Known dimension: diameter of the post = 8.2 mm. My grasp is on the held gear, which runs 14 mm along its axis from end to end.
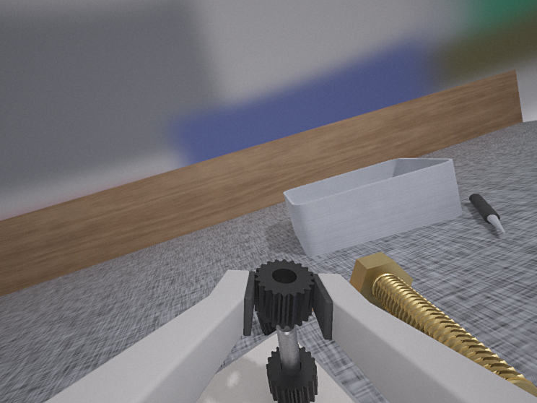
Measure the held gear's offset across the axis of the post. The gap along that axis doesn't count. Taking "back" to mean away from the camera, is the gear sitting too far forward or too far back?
too far forward

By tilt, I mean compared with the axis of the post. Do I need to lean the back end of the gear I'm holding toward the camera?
Yes.

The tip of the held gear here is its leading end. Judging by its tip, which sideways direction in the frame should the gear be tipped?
Right

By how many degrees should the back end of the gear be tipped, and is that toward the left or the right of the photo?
8.3°, toward the left.

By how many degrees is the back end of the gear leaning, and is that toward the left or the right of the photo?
8.3°, toward the right.
